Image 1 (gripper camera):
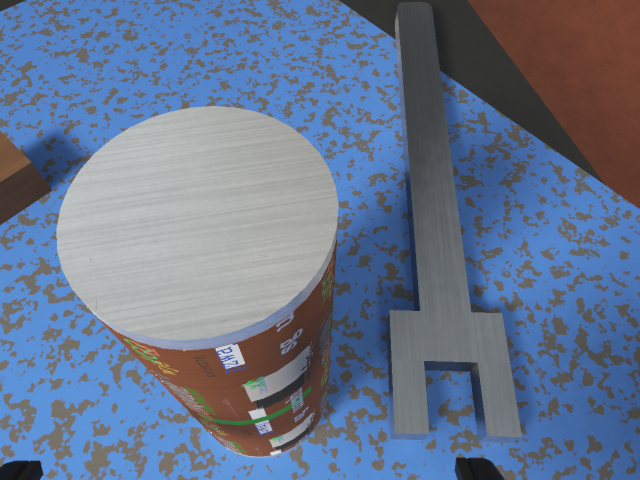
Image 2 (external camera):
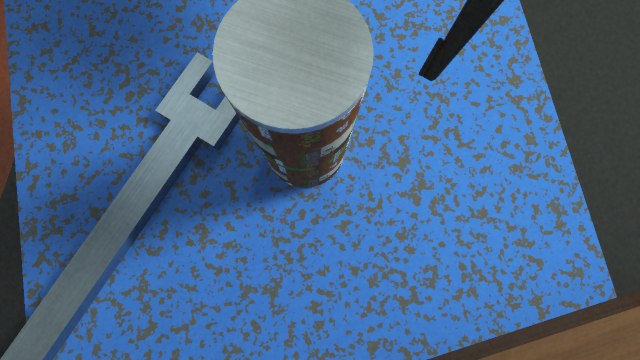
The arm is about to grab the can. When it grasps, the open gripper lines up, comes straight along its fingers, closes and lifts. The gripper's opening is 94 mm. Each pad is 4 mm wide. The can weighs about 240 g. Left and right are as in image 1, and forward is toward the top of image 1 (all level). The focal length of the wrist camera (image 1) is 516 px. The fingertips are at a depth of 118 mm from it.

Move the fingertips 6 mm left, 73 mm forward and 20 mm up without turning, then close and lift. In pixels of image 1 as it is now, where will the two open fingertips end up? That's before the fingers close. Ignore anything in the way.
(60, 157) and (413, 156)

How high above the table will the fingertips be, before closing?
108 mm

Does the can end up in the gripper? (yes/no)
yes

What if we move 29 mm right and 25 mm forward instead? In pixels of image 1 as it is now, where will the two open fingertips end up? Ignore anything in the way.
(185, 361) and (556, 358)
